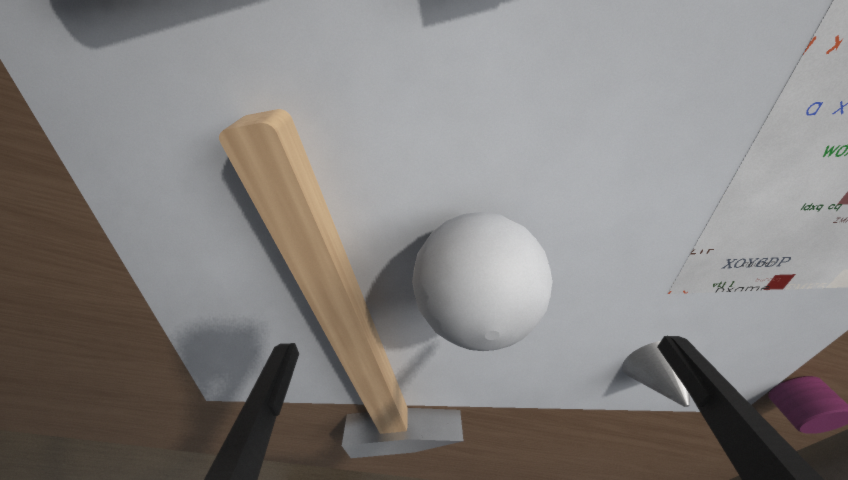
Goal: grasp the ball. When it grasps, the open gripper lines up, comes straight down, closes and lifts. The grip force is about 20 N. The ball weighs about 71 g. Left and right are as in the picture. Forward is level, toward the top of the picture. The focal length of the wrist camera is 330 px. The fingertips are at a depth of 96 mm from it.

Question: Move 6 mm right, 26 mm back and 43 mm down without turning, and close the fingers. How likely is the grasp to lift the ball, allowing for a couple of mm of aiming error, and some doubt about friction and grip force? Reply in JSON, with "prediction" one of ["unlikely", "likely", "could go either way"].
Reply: {"prediction": "likely"}

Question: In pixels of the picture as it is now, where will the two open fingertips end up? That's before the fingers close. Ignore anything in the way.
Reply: (353, 301) and (591, 296)

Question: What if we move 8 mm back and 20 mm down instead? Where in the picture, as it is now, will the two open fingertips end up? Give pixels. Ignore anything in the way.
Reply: (319, 313) and (617, 307)

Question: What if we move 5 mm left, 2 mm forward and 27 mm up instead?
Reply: (235, 446) and (711, 435)

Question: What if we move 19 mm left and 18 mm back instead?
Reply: (251, 382) and (579, 375)

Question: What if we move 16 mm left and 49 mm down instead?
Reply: (293, 246) and (551, 242)

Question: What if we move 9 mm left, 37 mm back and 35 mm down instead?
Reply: (320, 331) and (559, 326)

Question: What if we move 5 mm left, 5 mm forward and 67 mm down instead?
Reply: (327, 213) and (564, 209)

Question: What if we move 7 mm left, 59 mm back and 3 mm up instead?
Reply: (310, 447) and (582, 441)
